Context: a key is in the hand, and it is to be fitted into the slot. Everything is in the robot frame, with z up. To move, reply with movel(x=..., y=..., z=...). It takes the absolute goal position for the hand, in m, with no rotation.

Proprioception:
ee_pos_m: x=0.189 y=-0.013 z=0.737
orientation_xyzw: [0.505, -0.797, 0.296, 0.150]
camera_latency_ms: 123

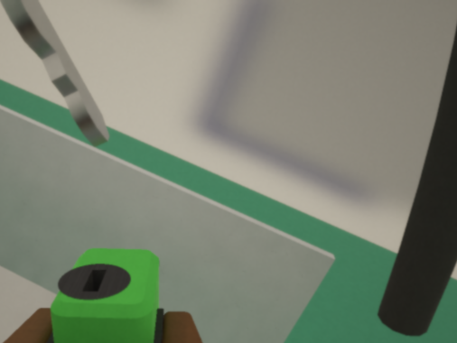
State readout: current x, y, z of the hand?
x=0.189 y=-0.013 z=0.737
